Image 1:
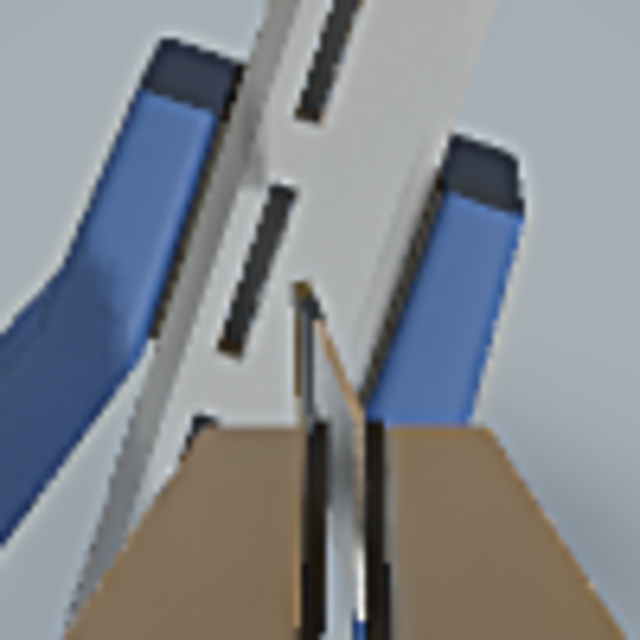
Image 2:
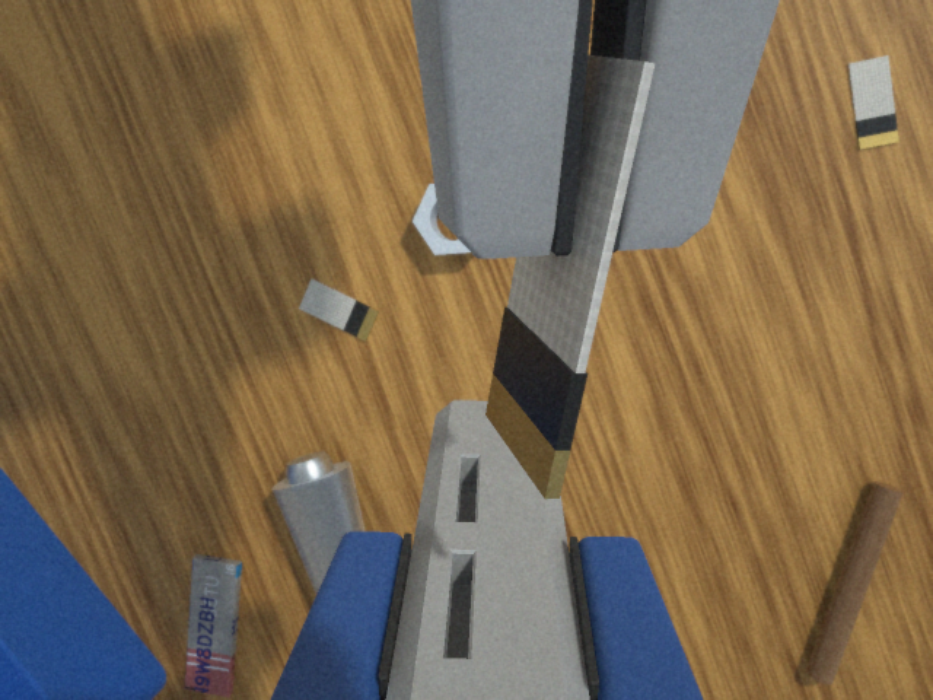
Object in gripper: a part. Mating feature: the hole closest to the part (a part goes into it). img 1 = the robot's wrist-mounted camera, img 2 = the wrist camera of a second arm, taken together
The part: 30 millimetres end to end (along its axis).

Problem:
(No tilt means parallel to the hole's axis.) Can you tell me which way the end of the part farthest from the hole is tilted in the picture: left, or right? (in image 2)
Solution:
Right
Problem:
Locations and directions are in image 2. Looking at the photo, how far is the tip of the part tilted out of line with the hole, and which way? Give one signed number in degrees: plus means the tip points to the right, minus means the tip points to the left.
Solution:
-8°
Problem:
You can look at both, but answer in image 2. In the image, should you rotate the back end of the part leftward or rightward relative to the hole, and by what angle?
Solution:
Leftward, 8°
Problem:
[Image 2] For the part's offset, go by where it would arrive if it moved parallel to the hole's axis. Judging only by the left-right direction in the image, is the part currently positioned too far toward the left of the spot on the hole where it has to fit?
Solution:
No
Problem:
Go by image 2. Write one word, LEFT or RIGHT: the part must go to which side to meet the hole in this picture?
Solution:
LEFT
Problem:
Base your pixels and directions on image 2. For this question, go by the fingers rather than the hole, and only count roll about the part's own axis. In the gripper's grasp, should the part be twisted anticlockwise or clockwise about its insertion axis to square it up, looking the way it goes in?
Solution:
Clockwise
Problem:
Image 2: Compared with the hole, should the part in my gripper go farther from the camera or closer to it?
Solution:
It should go farther from the camera.
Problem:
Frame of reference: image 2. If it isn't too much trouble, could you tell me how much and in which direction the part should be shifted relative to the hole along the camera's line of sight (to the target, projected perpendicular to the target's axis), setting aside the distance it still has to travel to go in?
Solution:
2 mm away from the camera
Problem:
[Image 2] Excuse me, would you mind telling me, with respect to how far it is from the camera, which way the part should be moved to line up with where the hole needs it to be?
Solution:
Farther from the camera
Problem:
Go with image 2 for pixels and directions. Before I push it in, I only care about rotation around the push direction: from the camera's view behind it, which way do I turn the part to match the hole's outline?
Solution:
Clockwise
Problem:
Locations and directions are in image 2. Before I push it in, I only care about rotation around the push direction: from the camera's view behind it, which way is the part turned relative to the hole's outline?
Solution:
Counterclockwise
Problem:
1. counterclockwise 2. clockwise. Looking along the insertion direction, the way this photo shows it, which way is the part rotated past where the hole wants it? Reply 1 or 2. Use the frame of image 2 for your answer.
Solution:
1
